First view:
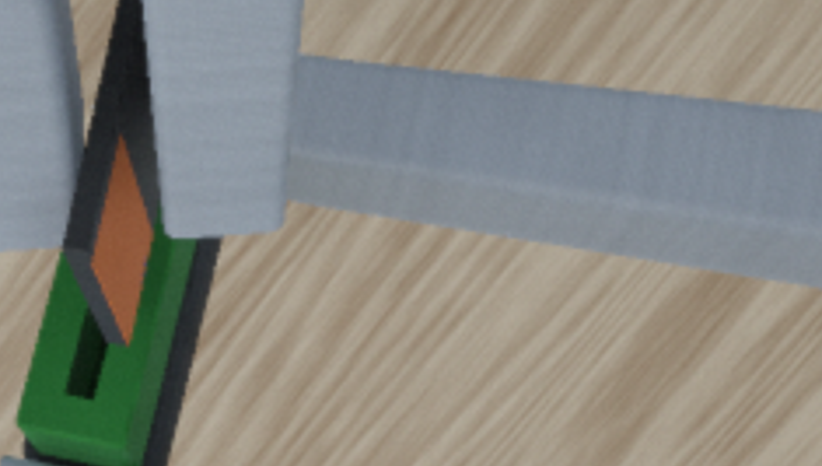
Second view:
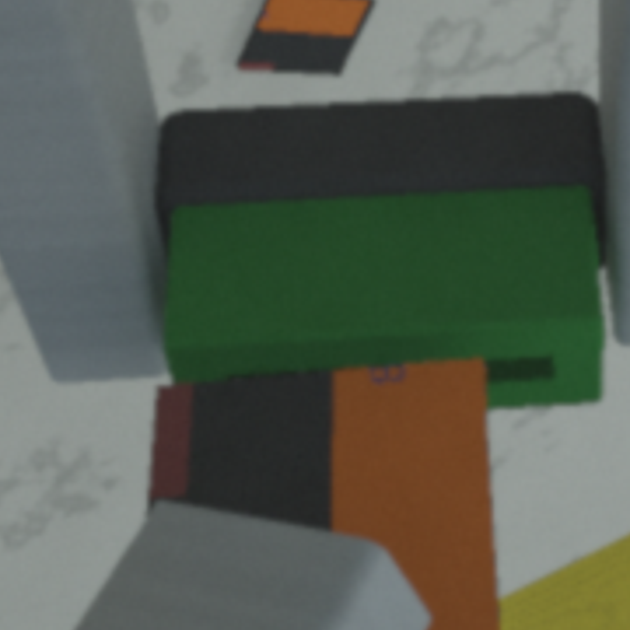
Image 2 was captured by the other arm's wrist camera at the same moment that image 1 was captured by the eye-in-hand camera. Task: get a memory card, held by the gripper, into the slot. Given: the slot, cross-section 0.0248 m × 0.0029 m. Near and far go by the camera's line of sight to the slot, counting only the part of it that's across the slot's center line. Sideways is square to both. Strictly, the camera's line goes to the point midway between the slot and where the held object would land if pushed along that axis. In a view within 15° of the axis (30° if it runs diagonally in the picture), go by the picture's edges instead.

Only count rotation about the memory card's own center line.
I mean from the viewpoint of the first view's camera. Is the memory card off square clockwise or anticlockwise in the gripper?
clockwise
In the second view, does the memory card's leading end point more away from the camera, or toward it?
away
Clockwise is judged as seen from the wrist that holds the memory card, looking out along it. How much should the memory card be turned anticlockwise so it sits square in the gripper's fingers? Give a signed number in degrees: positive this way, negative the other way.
+15
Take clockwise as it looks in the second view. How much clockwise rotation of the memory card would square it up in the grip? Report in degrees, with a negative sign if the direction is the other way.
-15
